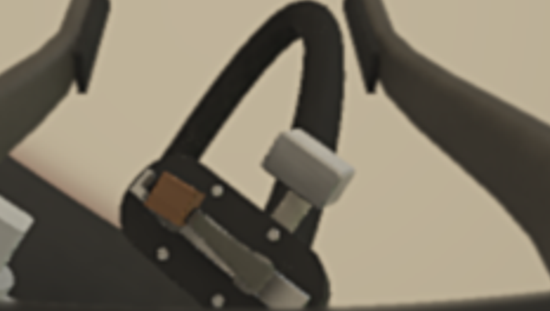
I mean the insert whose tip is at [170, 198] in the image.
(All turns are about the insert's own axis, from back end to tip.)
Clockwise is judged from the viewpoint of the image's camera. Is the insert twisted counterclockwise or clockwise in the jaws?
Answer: counterclockwise
